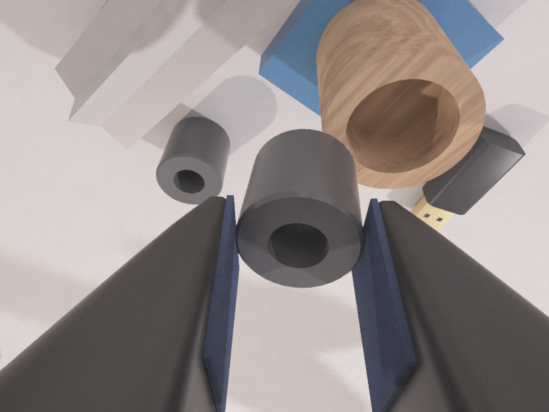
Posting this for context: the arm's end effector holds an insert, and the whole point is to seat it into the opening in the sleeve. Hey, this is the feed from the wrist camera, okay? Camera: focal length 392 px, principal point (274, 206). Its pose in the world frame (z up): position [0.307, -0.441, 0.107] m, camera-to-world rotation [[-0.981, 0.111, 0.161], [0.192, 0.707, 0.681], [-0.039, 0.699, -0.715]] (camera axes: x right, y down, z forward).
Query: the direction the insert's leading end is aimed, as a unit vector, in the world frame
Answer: [-0.04, 0.13, -0.99]
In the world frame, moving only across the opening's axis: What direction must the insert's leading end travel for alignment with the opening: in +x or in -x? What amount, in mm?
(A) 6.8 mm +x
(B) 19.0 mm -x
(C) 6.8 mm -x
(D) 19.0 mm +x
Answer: B
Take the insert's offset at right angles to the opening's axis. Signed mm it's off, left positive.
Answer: 19.3 mm
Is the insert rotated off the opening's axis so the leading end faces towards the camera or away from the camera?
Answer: away
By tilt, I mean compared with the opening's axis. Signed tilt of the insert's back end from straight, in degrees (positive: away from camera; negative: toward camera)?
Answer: -8°
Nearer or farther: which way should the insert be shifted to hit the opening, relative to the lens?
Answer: Nearer
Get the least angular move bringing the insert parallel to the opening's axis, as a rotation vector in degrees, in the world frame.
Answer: [-8, -2, 0]
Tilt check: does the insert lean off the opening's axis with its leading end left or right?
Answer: right
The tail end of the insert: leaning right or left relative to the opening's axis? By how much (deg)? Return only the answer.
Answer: 2° left
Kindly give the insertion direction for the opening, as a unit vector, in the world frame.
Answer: [0.00, 0.00, -1.00]
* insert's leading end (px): (303, 176)
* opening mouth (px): (401, 130)
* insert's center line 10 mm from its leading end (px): (301, 207)
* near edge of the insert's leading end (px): (292, 129)
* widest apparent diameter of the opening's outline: 117 px
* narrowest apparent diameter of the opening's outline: 89 px
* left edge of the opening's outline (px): (346, 141)
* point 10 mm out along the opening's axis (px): (412, 163)
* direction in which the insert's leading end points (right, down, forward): [0.10, -0.60, 0.79]
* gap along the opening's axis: 5.3 mm
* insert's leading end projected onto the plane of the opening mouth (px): (303, 159)
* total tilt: 8°
